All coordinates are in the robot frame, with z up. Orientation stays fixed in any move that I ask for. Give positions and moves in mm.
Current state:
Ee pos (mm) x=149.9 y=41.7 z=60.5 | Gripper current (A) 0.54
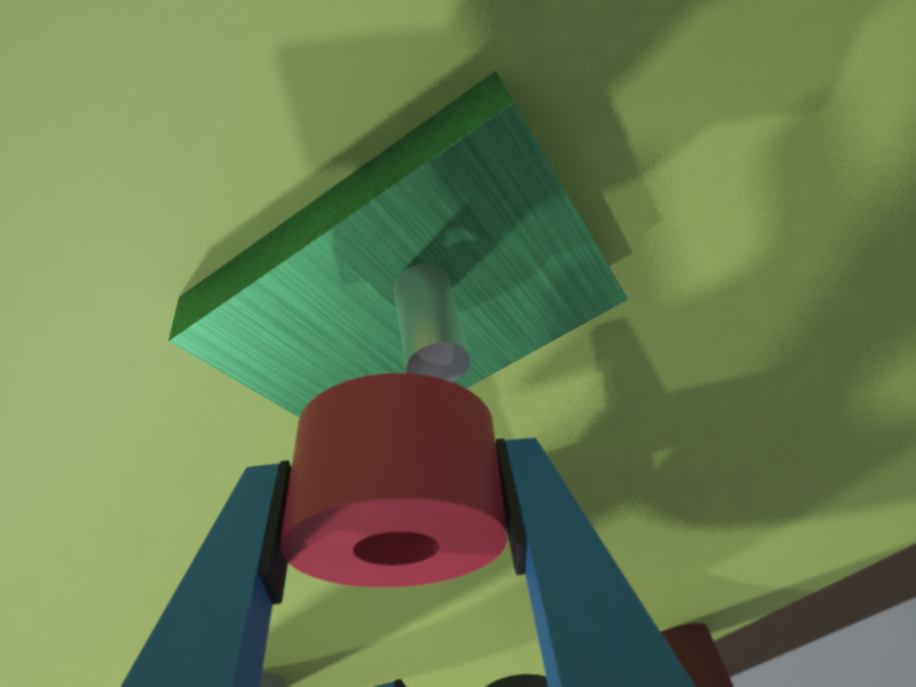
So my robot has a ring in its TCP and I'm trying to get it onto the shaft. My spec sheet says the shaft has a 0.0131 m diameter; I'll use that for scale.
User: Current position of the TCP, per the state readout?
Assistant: x=149.9 y=41.7 z=60.5

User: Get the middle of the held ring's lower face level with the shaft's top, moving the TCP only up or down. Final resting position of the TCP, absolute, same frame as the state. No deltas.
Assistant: x=149.9 y=41.7 z=46.0
